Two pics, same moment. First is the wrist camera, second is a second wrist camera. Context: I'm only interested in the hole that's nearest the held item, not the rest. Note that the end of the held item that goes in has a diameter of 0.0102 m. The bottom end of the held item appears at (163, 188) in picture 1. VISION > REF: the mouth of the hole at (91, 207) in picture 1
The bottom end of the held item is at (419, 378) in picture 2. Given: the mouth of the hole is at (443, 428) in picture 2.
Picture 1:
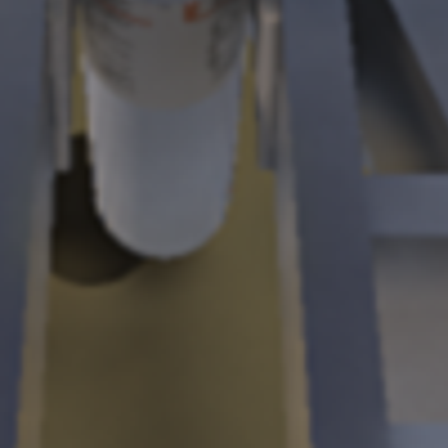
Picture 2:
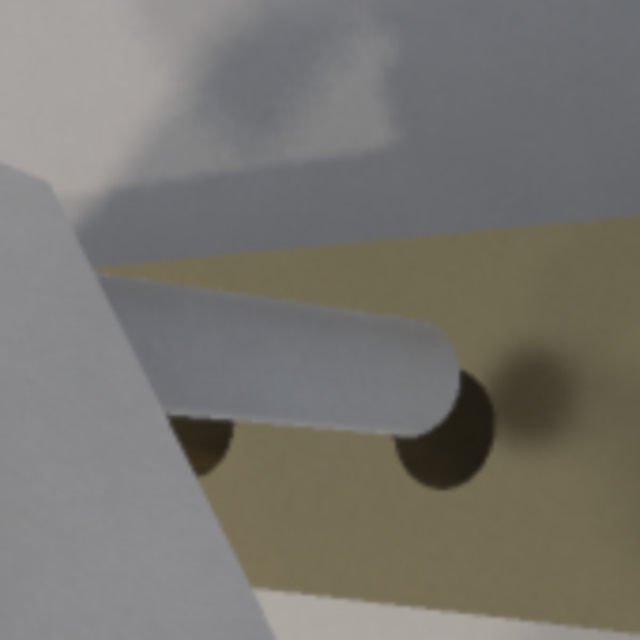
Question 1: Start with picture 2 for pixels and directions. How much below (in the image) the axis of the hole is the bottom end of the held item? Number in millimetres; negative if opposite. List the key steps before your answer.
Tip at (419, 378), hole at (443, 428)
Gap along the axis ≈ 8.0 mm
Pushed straight in, it lands at (475, 388)
Its miss has a component of 44.5 px up in the image
Scale that way ≈ 10.97 px/mm
Offset = 44.5 / 10.97 = 4.1 mm
So: -4.1
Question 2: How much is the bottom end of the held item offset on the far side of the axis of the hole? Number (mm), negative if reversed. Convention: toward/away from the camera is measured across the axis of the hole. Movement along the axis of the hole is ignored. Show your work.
Tip at (419, 378), hole at (443, 428)
Gap along the axis ≈ 8.0 mm
Pushed straight in, it lands at (475, 388)
Its miss has a component of 25.8 px closer to the camera
Scale that way ≈ 9.06 px/mm
Offset = 25.8 / 9.06 = 2.8 mm
So: -2.8
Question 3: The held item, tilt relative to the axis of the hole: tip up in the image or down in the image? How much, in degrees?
Up, 2 degrees
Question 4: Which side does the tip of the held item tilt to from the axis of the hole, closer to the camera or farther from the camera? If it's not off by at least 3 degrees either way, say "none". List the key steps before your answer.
If it were straight, the held item would be seen about 38° from end-on
It's seen about 44° from end-on
Its rear end leans 44 - 38 = 6° farther from the camera, so its tip points closer to the camera
So: Closer
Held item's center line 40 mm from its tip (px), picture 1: (163, 14)
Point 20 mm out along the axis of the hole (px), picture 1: (107, 154)
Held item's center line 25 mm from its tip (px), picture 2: (194, 351)
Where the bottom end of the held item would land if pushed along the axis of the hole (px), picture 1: (154, 208)
